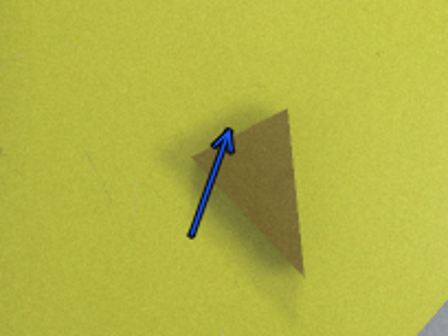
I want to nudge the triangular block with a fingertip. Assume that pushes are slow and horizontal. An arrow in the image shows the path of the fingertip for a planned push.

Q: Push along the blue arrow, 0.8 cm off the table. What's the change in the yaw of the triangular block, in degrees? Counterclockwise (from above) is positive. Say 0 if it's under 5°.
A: -38
